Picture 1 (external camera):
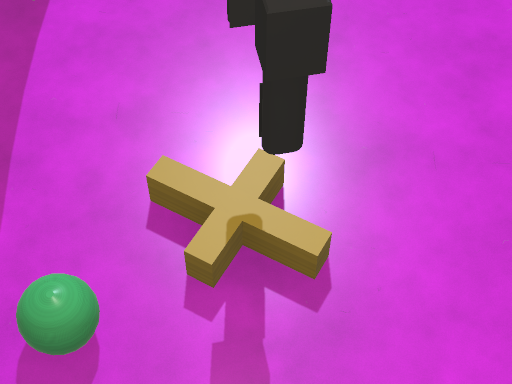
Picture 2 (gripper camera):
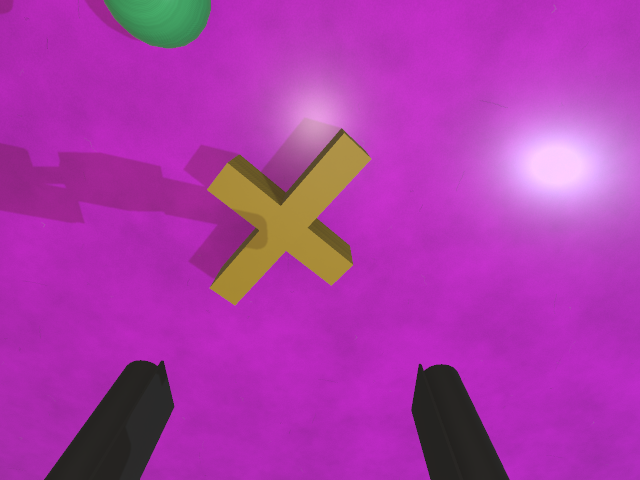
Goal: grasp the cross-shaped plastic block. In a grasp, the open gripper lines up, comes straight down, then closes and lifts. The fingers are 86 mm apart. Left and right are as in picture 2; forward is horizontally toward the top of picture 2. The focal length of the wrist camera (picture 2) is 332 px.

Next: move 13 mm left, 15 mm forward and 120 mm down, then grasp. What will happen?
It's held firmly, and lifts cleanly.
